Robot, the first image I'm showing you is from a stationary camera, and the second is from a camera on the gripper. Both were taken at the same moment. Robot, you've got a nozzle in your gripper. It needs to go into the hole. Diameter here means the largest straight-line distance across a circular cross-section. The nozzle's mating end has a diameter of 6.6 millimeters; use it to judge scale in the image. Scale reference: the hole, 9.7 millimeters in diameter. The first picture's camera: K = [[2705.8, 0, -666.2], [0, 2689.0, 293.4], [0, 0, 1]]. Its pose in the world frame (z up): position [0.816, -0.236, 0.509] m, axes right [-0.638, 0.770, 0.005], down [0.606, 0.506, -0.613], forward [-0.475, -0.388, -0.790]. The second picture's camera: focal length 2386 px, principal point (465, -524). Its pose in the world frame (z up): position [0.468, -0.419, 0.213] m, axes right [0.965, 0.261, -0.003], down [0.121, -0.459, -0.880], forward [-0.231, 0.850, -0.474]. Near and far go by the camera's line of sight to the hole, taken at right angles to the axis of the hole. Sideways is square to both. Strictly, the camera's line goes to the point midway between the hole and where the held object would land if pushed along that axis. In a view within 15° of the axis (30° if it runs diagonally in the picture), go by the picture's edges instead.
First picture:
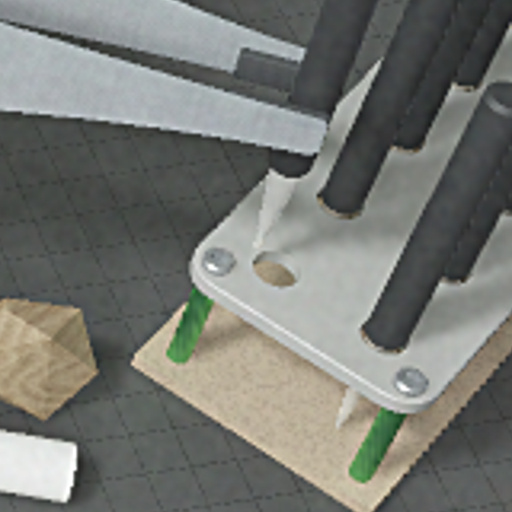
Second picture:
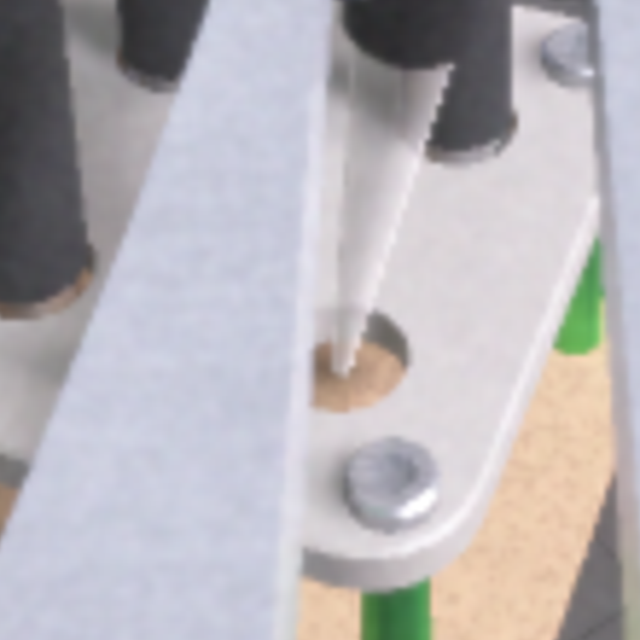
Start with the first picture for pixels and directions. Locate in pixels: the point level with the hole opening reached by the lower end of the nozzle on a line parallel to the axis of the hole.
(251, 261)
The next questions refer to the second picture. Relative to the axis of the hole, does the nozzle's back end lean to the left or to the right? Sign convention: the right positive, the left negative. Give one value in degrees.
9
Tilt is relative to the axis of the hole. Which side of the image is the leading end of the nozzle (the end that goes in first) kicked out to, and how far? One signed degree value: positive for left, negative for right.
9°
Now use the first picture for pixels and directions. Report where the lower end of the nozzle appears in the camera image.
(257, 245)
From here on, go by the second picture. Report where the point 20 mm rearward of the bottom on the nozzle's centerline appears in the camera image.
(380, 160)
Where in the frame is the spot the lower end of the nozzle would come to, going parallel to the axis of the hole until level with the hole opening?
(342, 417)
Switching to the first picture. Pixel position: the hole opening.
(277, 268)
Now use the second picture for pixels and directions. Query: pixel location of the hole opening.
(342, 356)
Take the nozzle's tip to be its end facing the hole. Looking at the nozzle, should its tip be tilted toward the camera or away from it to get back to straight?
toward
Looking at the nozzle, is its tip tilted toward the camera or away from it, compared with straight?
away
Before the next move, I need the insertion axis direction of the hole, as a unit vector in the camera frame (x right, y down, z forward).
[0.00, 0.88, 0.47]
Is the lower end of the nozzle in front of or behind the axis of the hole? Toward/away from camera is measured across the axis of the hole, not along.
In front
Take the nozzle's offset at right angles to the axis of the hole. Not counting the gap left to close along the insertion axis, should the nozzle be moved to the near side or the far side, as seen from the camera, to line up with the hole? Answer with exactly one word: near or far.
far
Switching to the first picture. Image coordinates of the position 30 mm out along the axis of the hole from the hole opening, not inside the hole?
(319, 174)
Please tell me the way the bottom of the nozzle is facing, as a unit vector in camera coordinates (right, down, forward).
[0.10, 0.50, 0.86]
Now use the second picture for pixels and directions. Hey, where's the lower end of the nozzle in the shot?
(340, 366)
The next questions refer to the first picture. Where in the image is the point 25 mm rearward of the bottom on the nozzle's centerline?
(282, 179)
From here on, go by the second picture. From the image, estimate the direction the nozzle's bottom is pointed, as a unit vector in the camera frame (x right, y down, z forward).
[-0.16, 0.85, 0.50]
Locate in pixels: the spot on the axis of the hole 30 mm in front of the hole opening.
(329, 33)
